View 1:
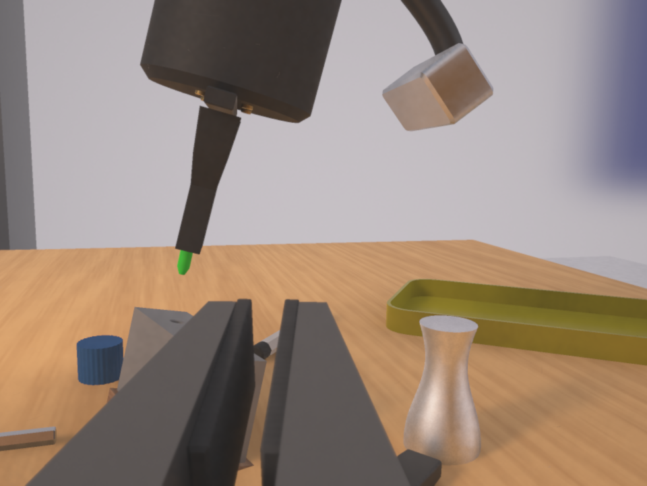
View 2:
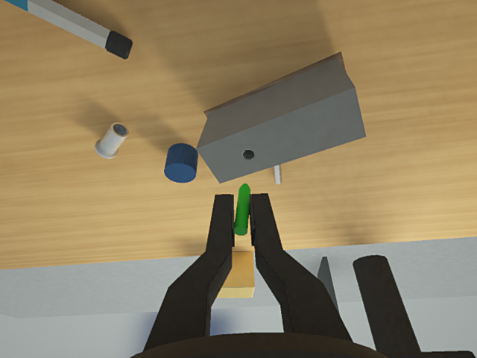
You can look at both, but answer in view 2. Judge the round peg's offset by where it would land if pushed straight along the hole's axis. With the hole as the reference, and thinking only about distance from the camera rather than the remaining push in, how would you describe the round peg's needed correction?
Closer to the camera
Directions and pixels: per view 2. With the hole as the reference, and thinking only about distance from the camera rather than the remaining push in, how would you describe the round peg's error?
Further from the camera than the target
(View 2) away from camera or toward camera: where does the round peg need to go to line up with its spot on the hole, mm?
toward camera, 2 mm
